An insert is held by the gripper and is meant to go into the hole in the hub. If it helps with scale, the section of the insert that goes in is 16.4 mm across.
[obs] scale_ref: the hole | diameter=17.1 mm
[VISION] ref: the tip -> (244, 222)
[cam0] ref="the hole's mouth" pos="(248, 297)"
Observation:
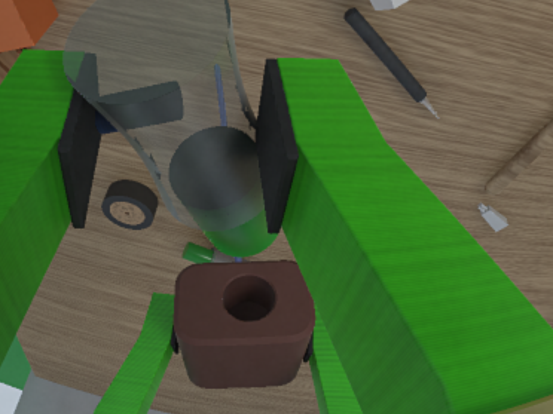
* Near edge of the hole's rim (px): (248, 320)
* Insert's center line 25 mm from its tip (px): (215, 168)
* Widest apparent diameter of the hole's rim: 53 px
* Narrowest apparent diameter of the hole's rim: 46 px
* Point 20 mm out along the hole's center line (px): (250, 269)
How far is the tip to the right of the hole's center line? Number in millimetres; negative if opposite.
-1.7
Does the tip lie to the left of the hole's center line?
Yes
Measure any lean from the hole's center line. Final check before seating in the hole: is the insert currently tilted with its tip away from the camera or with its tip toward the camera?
It is tilted with its tip 10.9° away from the camera.
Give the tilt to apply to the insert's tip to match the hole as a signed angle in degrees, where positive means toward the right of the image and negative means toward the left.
-11.5°
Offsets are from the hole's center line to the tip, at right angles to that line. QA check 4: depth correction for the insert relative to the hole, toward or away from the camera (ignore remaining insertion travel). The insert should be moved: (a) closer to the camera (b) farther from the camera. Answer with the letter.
b
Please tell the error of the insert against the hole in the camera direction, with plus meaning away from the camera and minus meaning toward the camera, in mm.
-12.0 mm
